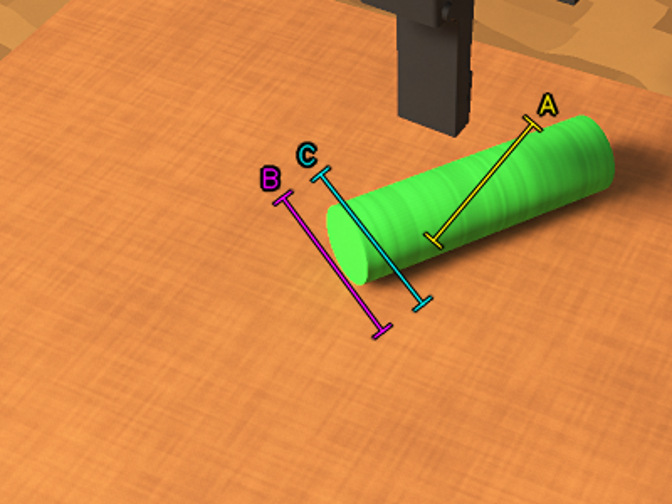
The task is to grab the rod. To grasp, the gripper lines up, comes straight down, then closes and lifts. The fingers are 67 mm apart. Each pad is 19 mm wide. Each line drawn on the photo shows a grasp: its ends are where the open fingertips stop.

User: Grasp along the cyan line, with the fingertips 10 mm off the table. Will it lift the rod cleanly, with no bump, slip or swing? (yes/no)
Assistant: yes
